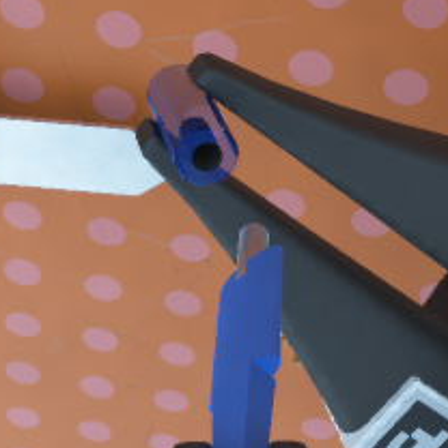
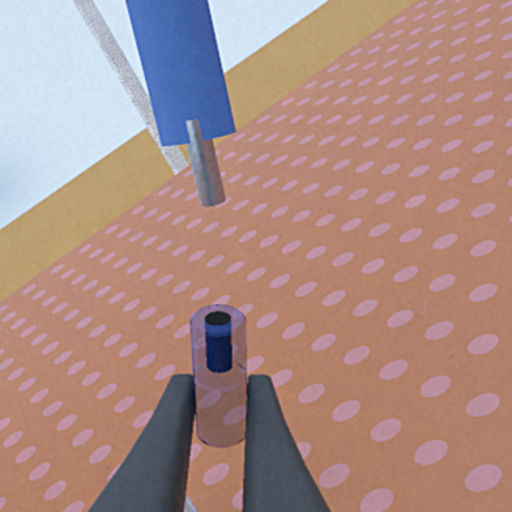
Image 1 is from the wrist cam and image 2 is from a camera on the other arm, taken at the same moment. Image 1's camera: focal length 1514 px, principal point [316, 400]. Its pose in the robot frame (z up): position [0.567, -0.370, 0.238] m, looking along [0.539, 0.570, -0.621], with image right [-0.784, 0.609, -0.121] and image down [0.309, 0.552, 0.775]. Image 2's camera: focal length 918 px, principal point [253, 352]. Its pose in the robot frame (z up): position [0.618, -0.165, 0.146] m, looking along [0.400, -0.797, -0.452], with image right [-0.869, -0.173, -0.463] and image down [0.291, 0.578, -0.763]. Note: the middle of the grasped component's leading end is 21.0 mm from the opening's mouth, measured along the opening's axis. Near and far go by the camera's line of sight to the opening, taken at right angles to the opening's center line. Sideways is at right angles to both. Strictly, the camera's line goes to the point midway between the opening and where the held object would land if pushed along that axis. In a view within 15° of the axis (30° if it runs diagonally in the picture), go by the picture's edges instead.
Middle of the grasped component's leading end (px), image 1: [254, 235]
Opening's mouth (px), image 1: [207, 157]
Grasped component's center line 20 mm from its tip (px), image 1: [248, 323]
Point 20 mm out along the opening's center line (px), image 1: [239, 224]
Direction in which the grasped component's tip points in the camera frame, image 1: [0.00, -0.59, 0.81]
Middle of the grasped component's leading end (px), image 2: [213, 202]
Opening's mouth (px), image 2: [217, 318]
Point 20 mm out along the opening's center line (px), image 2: [213, 202]
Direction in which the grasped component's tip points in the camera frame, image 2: [0.20, 0.88, 0.43]
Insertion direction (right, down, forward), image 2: [0.01, 0.81, 0.59]
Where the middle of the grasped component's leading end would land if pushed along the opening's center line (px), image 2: [218, 325]
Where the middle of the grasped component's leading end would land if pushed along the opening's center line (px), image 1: [219, 164]

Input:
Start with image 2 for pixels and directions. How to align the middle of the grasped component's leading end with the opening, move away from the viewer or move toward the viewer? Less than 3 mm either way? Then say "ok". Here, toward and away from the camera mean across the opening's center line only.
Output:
ok

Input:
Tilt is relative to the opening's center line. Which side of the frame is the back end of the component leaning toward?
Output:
Left

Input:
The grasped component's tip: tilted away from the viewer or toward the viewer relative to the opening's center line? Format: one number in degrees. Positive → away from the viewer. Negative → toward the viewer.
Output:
-10

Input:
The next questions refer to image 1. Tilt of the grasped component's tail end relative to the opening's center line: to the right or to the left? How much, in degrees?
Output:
14° left

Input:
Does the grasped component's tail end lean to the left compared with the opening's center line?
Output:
Yes
